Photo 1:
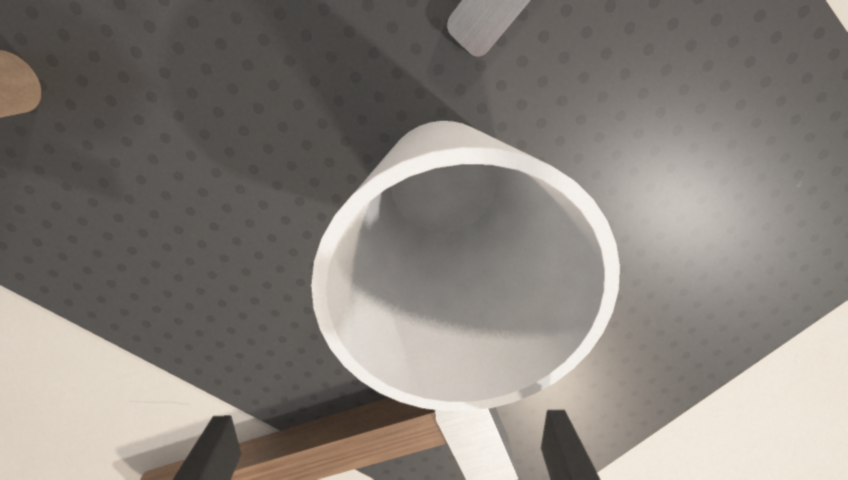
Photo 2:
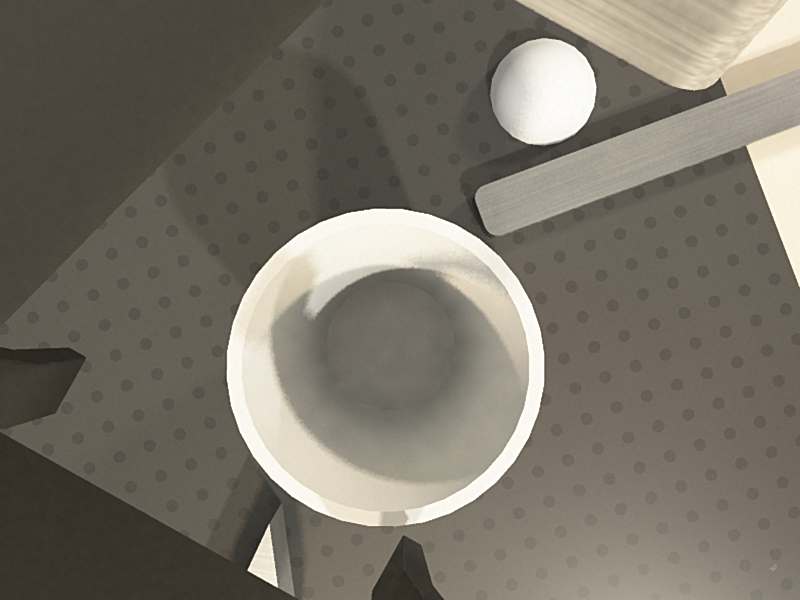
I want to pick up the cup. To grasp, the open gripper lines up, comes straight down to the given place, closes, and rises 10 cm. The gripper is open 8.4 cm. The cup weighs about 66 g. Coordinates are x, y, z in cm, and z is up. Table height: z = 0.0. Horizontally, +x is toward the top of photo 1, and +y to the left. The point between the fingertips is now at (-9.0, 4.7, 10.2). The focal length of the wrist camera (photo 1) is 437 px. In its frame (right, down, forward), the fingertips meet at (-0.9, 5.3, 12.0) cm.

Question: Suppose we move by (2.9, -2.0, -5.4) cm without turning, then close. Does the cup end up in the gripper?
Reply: Yes

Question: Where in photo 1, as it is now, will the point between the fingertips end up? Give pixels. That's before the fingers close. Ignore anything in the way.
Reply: (451, 248)

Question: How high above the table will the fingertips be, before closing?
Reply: 4.8 cm
